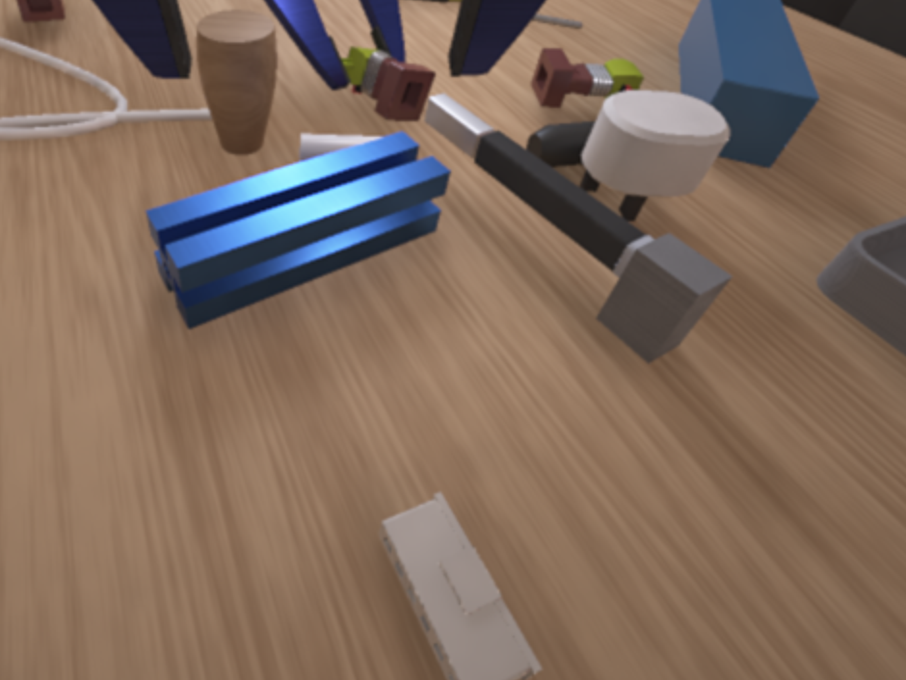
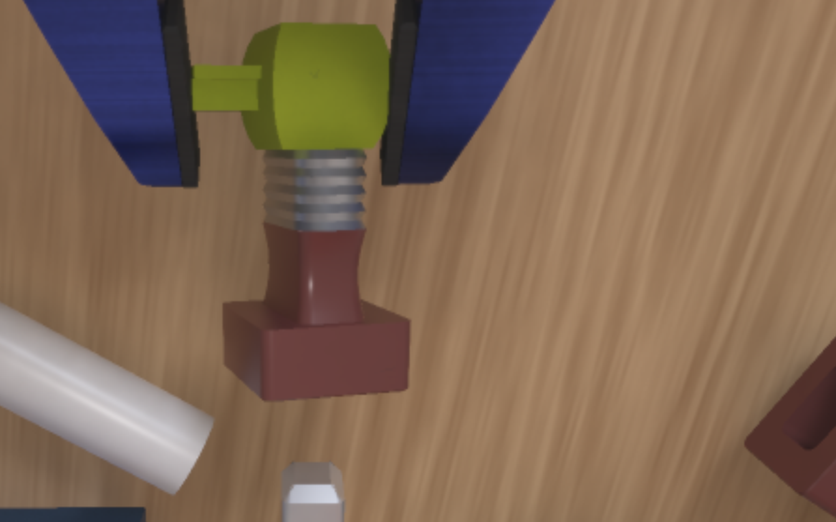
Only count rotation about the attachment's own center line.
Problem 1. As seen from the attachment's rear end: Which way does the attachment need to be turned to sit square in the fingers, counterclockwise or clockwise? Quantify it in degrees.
clockwise, 17°
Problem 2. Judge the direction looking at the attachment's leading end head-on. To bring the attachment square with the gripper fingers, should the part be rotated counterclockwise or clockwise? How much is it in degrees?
counterclockwise, 17°
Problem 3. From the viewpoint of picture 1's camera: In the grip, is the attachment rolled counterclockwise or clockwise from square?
clockwise
